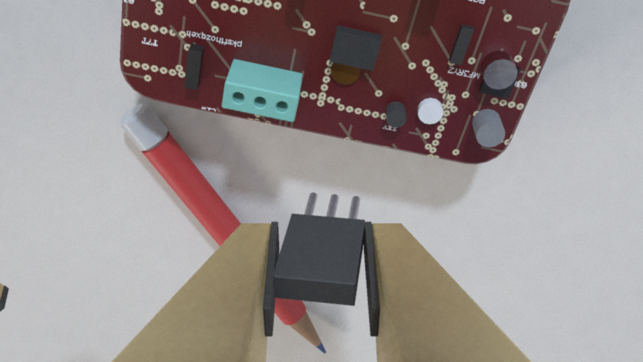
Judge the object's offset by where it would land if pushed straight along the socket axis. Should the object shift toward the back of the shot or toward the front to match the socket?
Toward the front

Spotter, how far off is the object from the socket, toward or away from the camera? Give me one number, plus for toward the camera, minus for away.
-18.1 mm

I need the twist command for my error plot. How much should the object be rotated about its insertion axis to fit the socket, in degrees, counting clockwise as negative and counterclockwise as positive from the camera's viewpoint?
-12°

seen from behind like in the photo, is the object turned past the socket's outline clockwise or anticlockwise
anticlockwise

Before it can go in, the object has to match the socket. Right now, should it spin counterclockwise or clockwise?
clockwise

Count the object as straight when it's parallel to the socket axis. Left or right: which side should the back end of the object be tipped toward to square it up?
Right

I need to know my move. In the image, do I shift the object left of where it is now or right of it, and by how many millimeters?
Left of it, 20.2 mm
